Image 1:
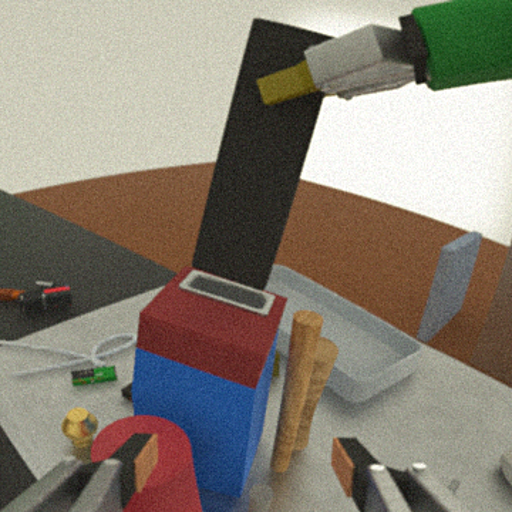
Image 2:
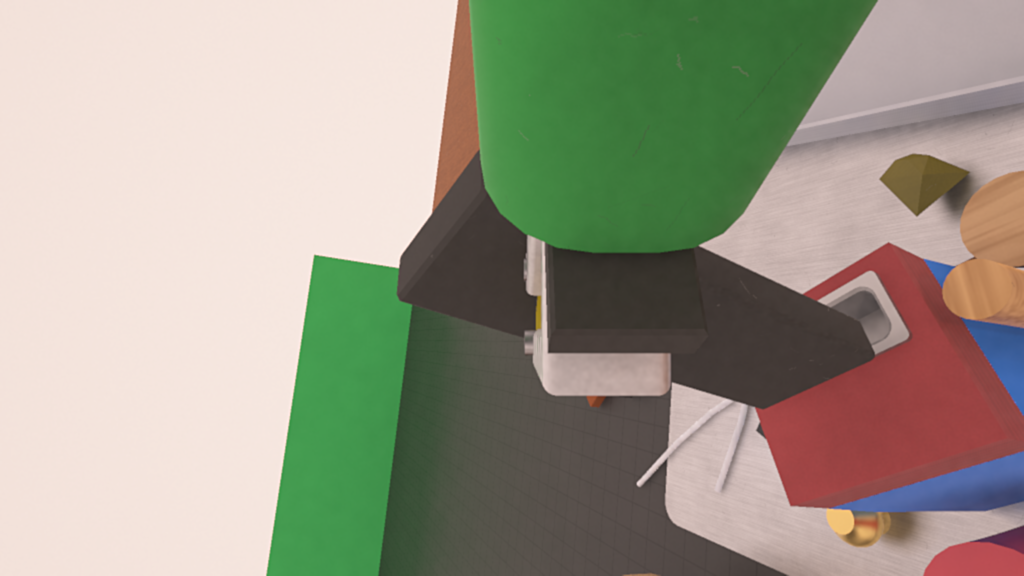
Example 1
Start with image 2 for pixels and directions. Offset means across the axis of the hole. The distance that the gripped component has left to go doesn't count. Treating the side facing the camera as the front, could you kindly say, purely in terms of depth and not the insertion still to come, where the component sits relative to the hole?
In front of it

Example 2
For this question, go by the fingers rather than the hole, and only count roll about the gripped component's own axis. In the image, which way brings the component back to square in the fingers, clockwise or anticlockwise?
clockwise

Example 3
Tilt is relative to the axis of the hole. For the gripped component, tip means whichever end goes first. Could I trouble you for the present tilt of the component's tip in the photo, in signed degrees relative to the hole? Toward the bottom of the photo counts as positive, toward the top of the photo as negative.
+4°

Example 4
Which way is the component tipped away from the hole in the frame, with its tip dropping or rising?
dropping

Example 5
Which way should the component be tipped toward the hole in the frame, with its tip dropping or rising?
rising

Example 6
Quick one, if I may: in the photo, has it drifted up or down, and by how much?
Down, 9.8 mm
